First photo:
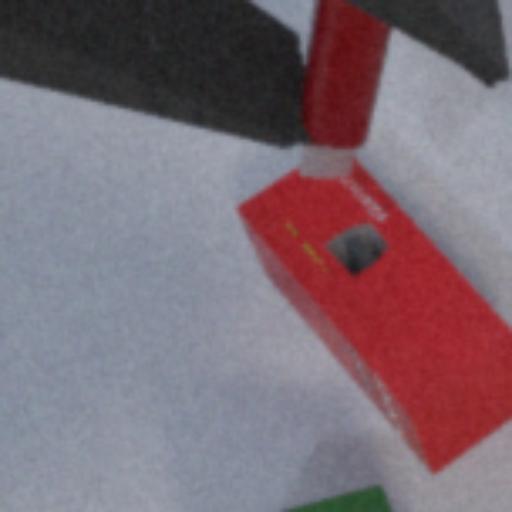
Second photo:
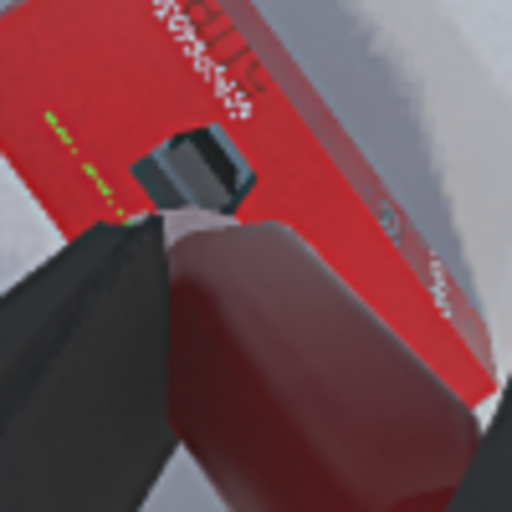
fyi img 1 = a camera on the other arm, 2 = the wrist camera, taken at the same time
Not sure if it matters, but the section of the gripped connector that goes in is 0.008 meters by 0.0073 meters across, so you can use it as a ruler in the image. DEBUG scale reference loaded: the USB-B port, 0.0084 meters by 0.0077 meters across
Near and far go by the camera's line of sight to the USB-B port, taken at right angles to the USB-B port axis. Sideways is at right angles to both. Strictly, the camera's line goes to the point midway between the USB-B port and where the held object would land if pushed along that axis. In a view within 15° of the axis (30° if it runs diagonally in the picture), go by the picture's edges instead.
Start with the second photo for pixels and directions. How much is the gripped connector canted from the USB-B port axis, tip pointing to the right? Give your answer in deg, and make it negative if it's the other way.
-18.5
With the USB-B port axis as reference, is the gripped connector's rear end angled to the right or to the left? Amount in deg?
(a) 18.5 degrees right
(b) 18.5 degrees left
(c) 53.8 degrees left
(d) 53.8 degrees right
a
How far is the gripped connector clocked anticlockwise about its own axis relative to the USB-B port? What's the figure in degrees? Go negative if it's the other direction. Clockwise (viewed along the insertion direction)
-35.7
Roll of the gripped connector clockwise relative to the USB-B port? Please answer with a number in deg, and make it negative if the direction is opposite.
+35.7
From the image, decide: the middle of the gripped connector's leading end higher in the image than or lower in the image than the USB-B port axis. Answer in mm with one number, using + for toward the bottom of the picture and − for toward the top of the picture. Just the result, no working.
+0.7
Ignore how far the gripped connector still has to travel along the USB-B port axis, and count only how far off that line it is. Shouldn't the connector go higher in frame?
Yes
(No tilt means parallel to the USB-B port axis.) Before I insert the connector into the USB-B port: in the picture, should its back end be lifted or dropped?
Lifted
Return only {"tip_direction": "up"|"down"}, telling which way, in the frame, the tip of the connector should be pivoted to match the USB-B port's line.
{"tip_direction": "down"}
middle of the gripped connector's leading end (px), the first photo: (326, 155)
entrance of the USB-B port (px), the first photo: (359, 247)
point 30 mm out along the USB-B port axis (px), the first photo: (314, 130)
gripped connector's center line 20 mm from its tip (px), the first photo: (340, 79)
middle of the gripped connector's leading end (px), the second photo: (180, 260)
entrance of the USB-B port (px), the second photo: (198, 179)
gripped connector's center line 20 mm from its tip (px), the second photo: (258, 356)
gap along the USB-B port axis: 24.8 mm
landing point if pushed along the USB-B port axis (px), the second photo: (204, 187)
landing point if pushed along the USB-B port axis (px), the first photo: (362, 251)
